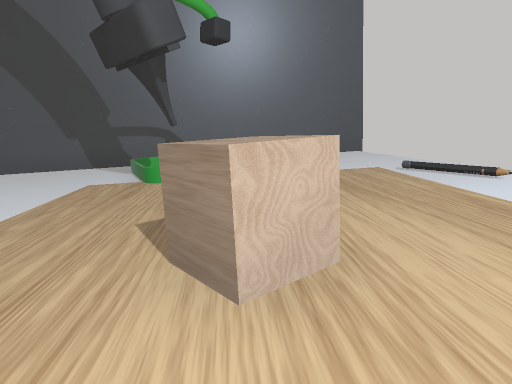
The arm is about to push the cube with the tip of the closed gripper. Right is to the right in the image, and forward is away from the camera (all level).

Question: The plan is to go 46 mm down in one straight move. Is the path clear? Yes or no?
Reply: Yes
